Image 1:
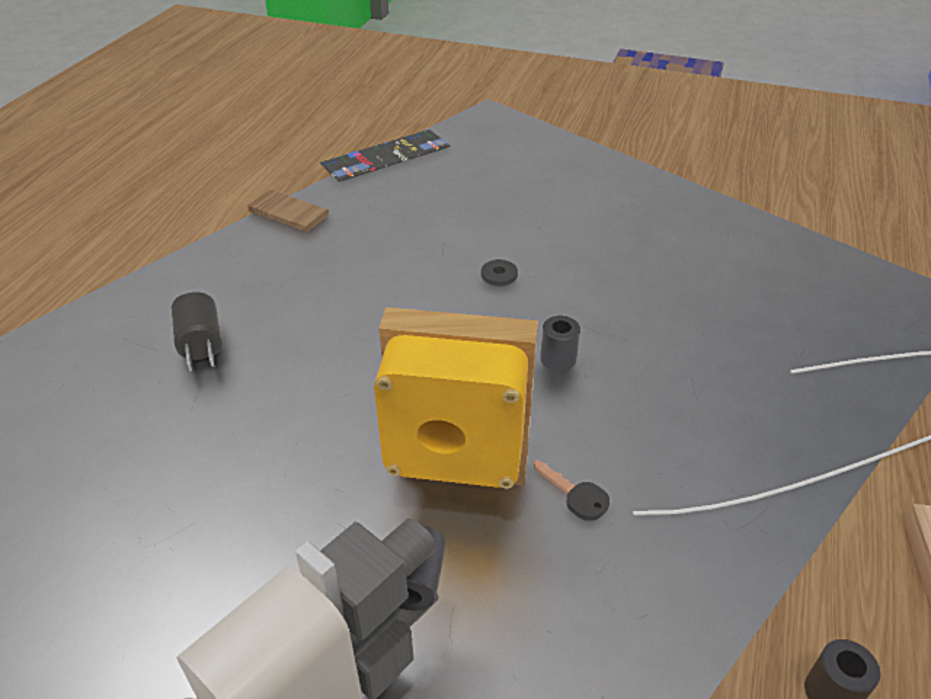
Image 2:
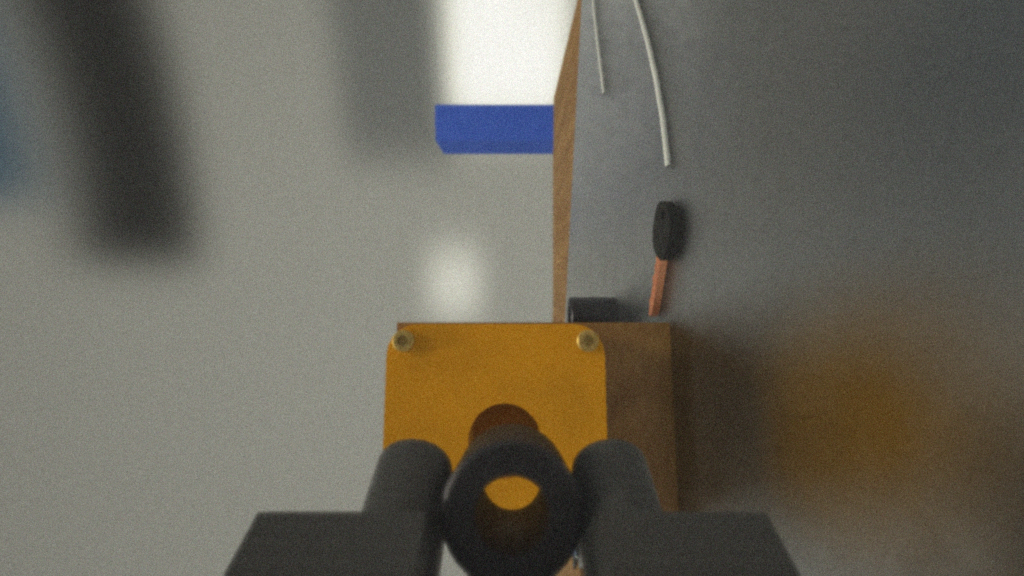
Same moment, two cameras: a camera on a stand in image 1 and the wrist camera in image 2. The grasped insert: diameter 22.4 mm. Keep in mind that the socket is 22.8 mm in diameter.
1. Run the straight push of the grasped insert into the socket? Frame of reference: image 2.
No. Shift the grasped insert 2.3 mm to the left. Then push it straight in.
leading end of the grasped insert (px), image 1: (419, 540)
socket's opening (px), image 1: (441, 437)
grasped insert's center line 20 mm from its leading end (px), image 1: (409, 583)
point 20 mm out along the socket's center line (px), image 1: (433, 471)
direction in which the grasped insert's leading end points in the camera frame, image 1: [0.14, -0.67, 0.73]
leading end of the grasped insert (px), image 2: (512, 479)
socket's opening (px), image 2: (504, 441)
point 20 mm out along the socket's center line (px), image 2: (503, 451)
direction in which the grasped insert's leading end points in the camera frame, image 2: [0.00, 0.15, 0.99]
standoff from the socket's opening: 54.6 mm
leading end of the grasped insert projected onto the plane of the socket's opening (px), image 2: (512, 441)
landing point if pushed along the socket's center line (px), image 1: (440, 440)
